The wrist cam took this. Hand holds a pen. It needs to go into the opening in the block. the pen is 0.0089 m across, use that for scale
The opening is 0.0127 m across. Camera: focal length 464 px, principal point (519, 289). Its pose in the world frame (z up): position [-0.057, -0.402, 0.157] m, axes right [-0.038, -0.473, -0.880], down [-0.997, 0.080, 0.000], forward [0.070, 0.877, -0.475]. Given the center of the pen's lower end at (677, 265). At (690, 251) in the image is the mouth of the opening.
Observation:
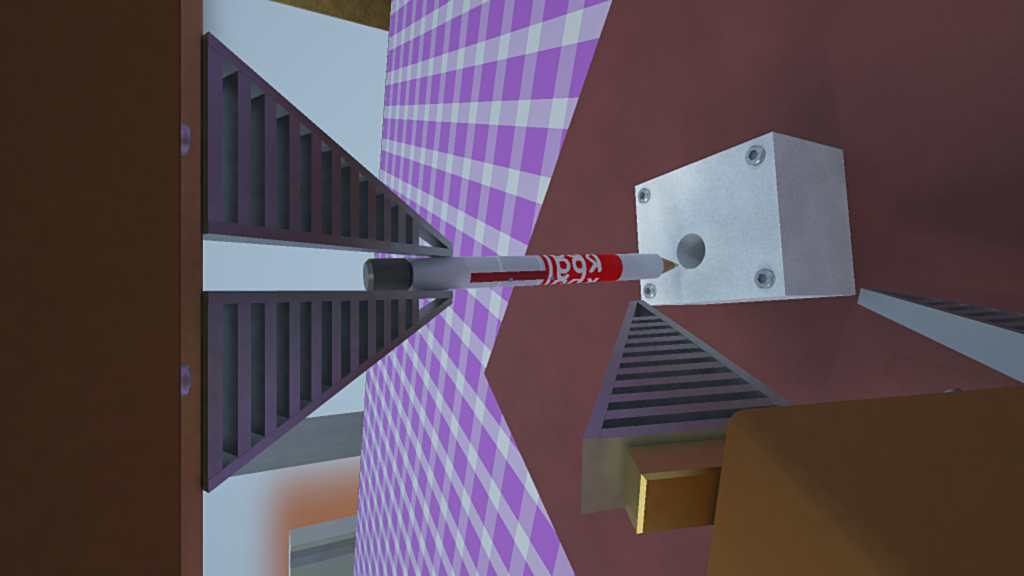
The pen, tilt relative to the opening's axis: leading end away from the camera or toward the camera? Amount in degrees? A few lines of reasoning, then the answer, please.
Leading end at (677, 265)
50 mm back along its center line: (562, 269)
If it were straight, that would be at (562, 261)
The difference has a component of 0.8 px toward the camera
At about 1.8 px/mm, that's 0.8 / 1.8 = 0.4 mm
Its back end leans asin(0.4 / 50) = 0° that way
=> 0 degrees

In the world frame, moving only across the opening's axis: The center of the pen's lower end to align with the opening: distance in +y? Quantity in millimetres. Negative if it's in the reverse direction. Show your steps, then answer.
Move down in the image ≈ -5.2 mm, along [-0.98, 0.17, 0.00]
Move away from the camera ≈ -4.0 mm, along [0.17, 0.98, 0.00]
y: -5.2 × 0.17 + -4.0 × 0.98 = -4.8 mm
=> -4.8

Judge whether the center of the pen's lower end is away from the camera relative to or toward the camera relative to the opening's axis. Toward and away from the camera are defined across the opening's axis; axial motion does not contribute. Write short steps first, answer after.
Leading end at (677, 265), opening at (690, 251)
Gap along the axis ≈ 1.4 mm
Pushed straight in, it lands at (680, 265)
Its miss has a component of 8.9 px away from the camera
Scale that way ≈ 2.2 px/mm
Offset = 8.9 / 2.2 = 4.0 mm
=> away

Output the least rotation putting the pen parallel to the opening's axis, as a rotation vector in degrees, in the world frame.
[0, 3, 0]

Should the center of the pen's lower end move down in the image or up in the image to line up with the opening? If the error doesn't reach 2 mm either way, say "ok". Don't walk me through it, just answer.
up

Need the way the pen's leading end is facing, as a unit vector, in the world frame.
[0.05, 0.00, -1.00]

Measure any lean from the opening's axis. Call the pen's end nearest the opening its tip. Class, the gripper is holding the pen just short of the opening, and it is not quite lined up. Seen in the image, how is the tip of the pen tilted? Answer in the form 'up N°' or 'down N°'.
up 3°

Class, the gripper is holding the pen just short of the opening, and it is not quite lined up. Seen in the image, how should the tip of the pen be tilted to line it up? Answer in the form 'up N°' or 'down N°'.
down 3°
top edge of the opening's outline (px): (691, 233)
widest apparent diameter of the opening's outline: 36 px
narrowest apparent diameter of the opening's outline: 28 px
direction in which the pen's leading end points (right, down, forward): [0.88, -0.05, 0.48]
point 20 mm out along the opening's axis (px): (648, 248)
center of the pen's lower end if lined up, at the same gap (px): (687, 251)
